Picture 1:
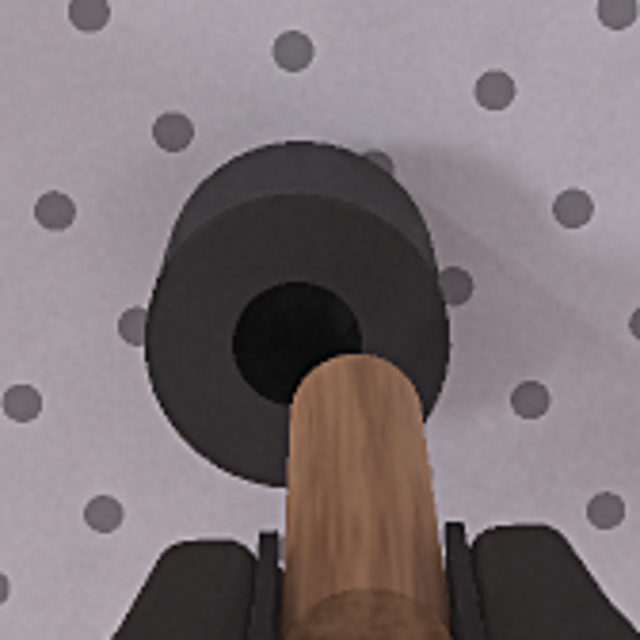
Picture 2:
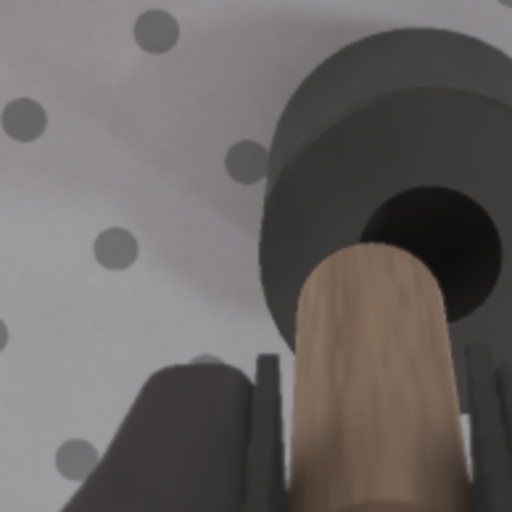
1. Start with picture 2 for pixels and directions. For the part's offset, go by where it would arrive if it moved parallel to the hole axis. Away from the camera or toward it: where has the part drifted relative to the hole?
Toward it

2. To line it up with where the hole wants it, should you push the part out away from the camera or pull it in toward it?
Push out

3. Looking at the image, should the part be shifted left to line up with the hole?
No

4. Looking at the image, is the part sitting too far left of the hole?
Yes

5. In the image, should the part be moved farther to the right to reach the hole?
Yes
